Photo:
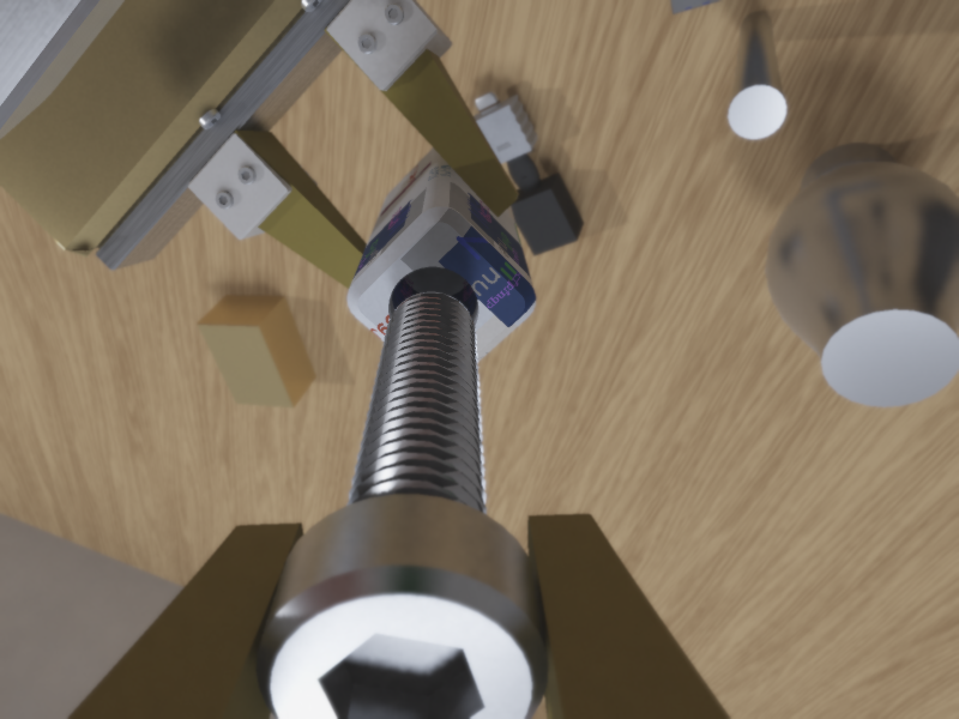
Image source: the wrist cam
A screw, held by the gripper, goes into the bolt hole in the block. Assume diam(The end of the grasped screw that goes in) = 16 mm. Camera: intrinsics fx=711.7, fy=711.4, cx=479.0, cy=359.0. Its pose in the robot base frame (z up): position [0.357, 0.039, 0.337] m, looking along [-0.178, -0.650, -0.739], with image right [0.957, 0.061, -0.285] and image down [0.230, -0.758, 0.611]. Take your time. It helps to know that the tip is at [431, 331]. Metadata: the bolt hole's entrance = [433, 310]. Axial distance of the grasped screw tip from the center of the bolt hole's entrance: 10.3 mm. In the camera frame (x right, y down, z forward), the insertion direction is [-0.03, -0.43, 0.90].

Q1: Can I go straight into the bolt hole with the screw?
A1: Yes. It's lined up and straight, so slide it straight in.

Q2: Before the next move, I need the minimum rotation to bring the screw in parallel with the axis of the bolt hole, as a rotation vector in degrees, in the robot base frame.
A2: [0, 0, 0]

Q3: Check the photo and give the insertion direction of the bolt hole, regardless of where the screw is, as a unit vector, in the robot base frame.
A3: [-0.29, -0.26, -0.92]

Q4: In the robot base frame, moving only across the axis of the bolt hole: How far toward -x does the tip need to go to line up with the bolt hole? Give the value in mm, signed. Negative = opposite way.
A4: 0
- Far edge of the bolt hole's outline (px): [430, 350]
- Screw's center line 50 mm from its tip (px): [417, 503]
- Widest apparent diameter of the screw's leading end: 81 px
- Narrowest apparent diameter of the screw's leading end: 74 px
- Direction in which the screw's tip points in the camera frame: [-0.03, -0.43, 0.90]
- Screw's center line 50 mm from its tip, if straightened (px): [417, 503]
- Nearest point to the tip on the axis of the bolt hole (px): [431, 331]
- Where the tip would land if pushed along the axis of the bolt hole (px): [433, 310]
